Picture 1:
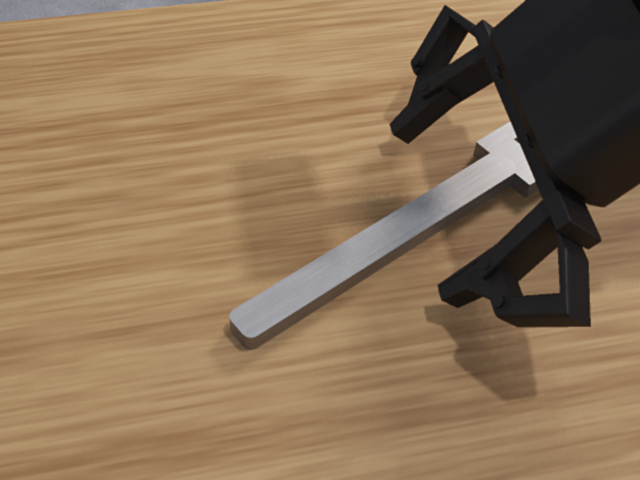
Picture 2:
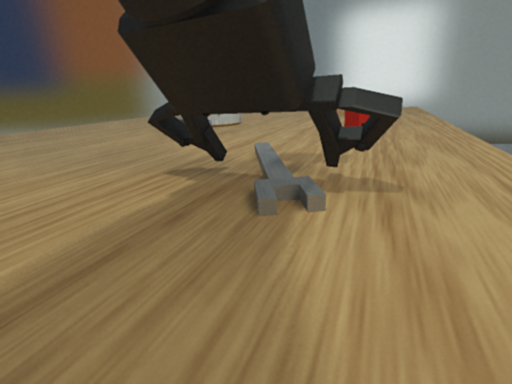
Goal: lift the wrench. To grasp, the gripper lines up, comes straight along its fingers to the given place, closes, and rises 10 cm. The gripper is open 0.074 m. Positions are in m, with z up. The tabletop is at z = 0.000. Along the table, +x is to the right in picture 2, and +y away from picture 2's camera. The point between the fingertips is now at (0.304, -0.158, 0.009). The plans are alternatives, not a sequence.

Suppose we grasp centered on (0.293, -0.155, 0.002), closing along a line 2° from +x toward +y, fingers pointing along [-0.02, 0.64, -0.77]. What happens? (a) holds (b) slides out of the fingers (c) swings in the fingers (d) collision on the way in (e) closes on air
d

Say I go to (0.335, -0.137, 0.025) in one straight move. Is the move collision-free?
Yes

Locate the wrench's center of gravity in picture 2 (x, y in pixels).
(272, 167)

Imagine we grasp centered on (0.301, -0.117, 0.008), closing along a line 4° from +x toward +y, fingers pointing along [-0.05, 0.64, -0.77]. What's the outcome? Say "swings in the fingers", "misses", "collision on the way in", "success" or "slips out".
success

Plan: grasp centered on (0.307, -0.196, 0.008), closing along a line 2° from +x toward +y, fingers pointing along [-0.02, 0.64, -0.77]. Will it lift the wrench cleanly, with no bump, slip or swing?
Yes

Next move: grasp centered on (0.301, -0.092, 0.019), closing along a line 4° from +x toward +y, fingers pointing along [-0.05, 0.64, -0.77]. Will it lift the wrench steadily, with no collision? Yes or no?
No

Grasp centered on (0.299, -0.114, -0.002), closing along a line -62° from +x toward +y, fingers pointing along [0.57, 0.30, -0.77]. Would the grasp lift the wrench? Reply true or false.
false

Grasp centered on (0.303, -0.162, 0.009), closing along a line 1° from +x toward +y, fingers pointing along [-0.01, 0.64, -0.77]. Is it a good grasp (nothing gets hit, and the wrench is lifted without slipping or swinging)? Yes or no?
Yes

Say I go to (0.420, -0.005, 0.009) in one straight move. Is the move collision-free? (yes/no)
no
